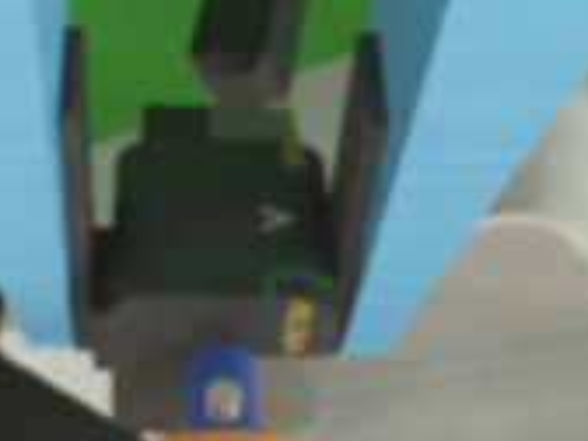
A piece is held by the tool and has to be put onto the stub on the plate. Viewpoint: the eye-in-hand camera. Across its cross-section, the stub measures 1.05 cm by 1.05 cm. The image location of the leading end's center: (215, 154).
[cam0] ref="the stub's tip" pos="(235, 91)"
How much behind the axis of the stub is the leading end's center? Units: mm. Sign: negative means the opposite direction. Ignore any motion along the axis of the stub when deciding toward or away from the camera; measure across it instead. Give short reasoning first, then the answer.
Leading end at (215, 154), stub at (235, 91)
Gap along the axis ≈ 11.0 mm
Pushed straight on, it lands at (231, 83)
Its miss has a component of 6.8 px toward the viewer
Scale that way ≈ 4.59 px/mm
Offset = 6.8 / 4.59 = 1.5 mm
So: -1.5
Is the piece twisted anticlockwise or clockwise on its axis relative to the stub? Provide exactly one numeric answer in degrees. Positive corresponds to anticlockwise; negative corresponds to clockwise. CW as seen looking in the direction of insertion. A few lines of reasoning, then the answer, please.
Across its leading end, its midline runs from (139, 153) to (291, 156)
Matched to the stub, that would run from (144, 171) to (288, 138)
So it's rolled about 21° clockwise
So: -21
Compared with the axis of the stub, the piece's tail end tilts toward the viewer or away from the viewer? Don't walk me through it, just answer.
toward
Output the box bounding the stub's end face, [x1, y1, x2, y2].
[203, 73, 267, 107]
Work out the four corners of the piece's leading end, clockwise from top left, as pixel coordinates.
(139, 101), (298, 104), (284, 203), (139, 200)
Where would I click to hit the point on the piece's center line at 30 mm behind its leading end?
(218, 362)
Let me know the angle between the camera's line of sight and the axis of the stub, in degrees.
55°
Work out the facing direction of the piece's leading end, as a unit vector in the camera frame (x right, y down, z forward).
[0.01, -0.82, 0.58]
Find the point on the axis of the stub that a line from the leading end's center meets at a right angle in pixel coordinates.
(219, 162)
